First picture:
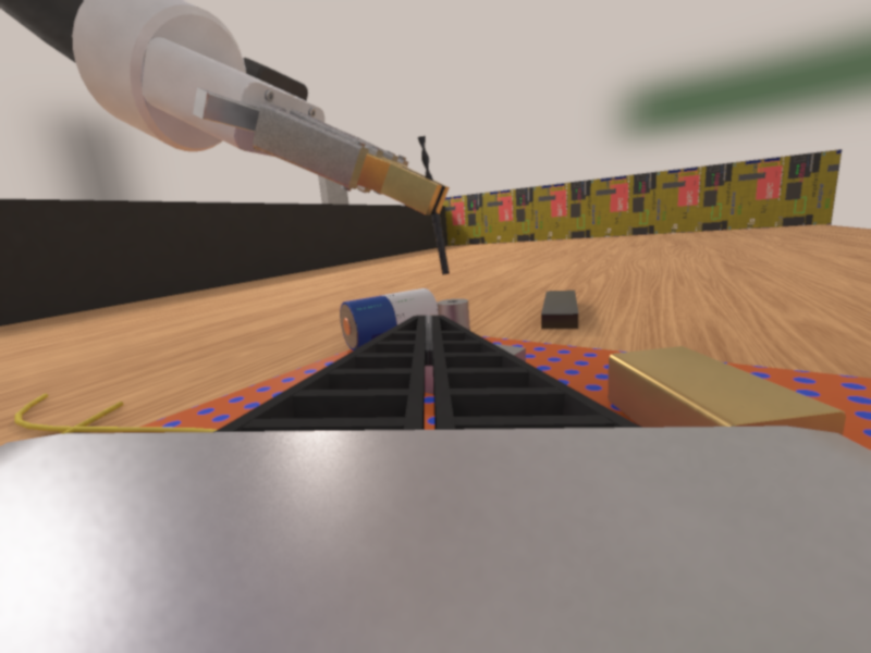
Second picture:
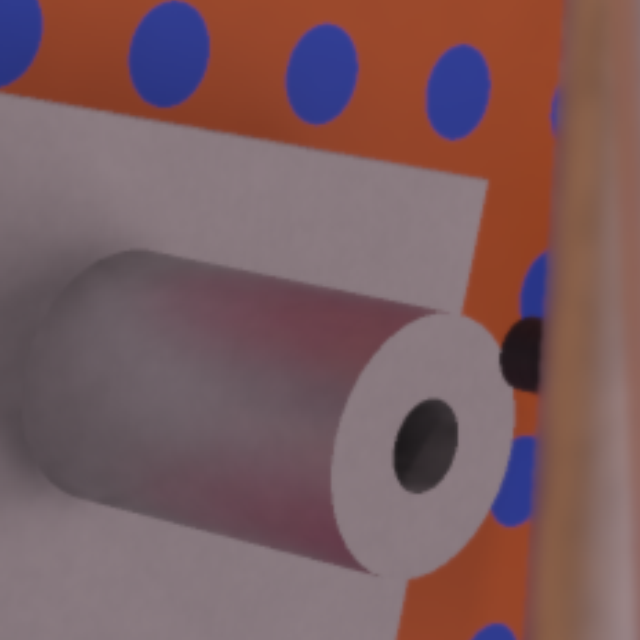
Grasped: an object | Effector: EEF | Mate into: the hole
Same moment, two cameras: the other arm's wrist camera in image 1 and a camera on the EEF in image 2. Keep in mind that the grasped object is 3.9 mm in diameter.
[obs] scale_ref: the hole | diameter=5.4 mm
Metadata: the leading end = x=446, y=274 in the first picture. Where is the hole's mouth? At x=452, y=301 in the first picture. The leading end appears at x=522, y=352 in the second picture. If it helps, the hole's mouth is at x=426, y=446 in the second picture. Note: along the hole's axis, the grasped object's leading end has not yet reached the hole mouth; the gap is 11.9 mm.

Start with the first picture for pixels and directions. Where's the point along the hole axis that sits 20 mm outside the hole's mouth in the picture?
x=449, y=259
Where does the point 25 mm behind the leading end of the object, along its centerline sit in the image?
x=436, y=223
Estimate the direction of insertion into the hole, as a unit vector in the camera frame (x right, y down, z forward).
[0.08, 0.97, 0.24]
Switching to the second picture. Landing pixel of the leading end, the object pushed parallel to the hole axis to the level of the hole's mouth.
x=350, y=316
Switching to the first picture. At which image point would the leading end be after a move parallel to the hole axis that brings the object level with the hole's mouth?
x=447, y=298
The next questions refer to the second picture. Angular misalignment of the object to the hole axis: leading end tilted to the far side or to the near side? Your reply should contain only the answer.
far side
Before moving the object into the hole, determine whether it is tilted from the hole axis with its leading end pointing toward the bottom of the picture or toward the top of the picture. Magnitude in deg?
0 deg
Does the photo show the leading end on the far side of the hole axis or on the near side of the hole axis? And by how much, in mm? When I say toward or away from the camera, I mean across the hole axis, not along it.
8.8 mm to the near side
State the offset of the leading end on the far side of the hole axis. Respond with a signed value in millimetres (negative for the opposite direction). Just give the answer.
-8.8
